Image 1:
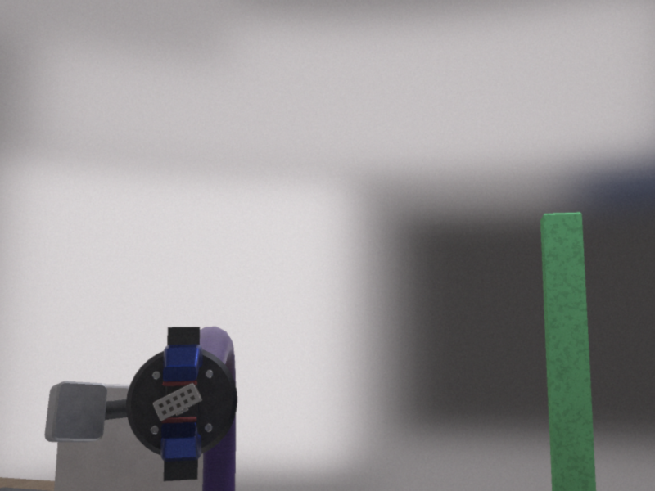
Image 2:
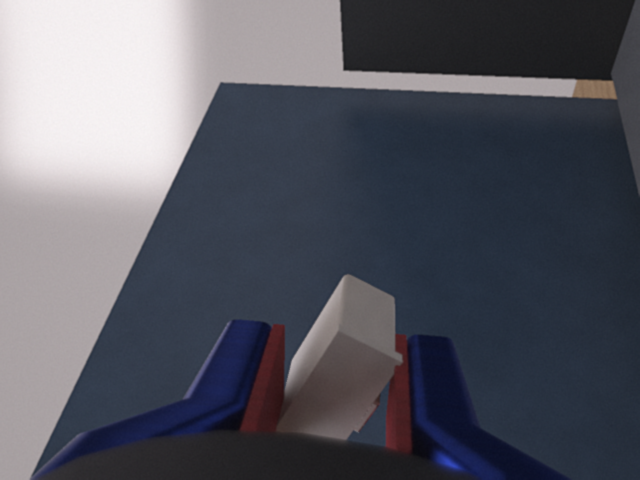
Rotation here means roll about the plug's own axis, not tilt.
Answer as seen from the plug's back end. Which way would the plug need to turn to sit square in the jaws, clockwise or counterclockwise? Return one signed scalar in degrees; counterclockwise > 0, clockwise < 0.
25
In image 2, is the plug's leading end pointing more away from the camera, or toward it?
Away
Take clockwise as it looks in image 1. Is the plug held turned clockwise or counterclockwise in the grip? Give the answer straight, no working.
Counterclockwise
